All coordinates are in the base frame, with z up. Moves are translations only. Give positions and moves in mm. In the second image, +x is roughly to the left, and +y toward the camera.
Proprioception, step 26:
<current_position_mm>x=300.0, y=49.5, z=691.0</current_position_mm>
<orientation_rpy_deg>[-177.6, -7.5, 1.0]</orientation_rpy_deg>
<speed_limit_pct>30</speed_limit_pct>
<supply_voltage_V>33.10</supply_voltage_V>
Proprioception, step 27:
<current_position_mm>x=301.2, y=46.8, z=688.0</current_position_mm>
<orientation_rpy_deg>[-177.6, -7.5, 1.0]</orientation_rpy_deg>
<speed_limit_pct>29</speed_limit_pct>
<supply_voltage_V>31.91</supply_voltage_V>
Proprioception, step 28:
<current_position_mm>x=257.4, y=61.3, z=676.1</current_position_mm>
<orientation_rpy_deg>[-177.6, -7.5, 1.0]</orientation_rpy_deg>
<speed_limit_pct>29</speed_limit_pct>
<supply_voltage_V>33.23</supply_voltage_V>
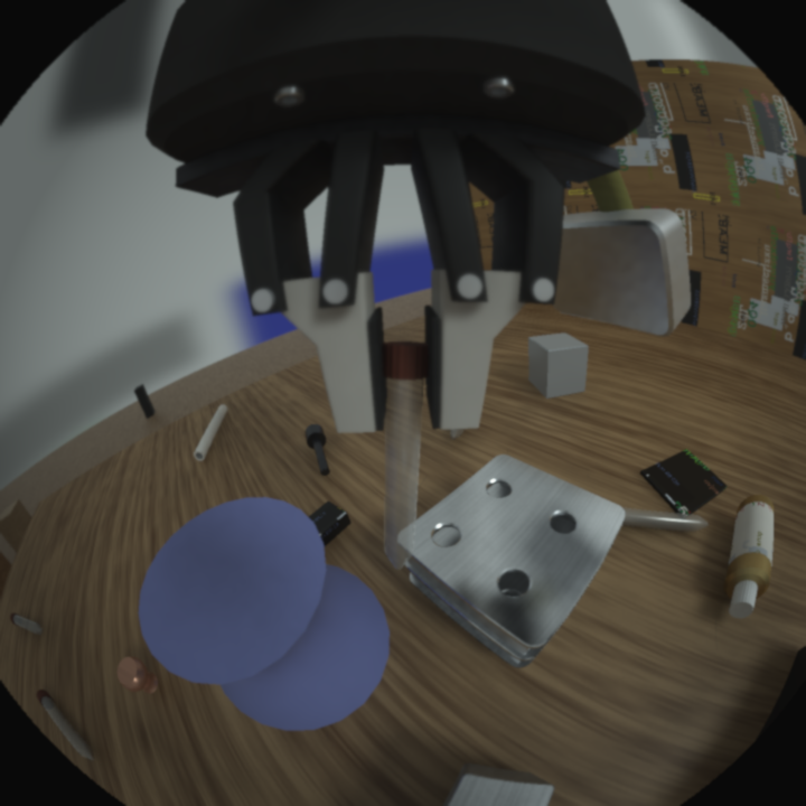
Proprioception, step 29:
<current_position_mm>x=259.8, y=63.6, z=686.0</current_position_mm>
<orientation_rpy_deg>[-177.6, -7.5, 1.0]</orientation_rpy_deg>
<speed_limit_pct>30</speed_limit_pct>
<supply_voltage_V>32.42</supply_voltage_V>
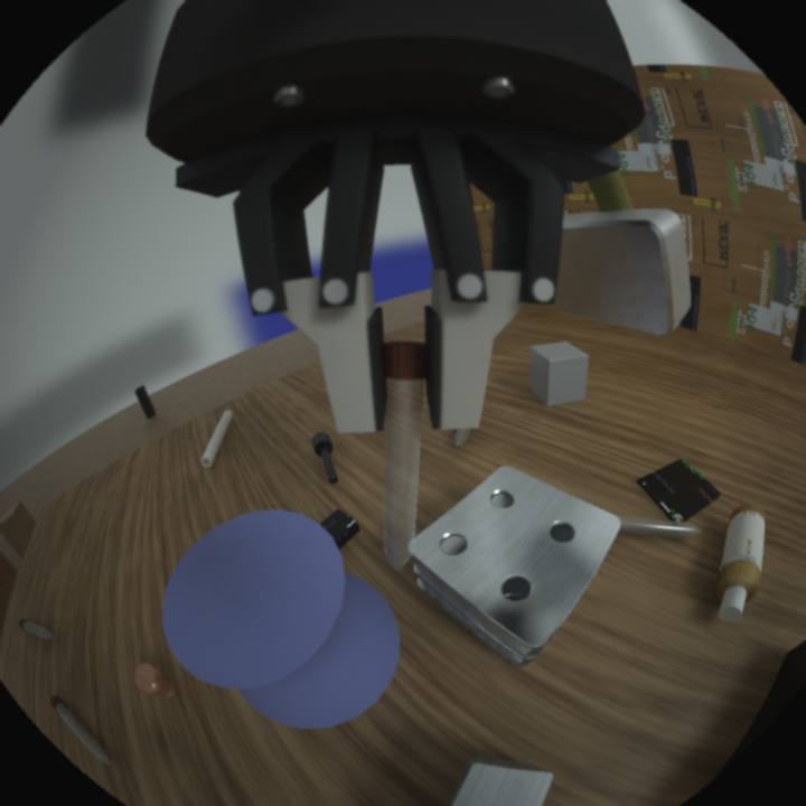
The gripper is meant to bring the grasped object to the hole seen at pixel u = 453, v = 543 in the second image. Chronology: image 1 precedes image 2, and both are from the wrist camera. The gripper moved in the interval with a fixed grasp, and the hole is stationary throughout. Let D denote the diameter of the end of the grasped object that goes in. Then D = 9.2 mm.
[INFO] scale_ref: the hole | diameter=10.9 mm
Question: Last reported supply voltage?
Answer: 32.42 V

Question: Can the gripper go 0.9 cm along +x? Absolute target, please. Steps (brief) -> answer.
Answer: Now at x=259.8, y=63.6, z=686.0
Move by x=9.0, y=0.0, z=0.0
x: 259.8 + 9.0 = 268.8
y: 63.6 + 0.0 = 63.6
z: 686.0 + 0.0 = 686.0
Answer: x=268.8, y=63.6, z=686.0

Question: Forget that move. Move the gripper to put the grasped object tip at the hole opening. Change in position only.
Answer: x=-19.7, y=-18.9, z=-16.0

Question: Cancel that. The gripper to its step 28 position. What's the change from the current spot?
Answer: x=-2.4, y=-2.3, z=-9.9
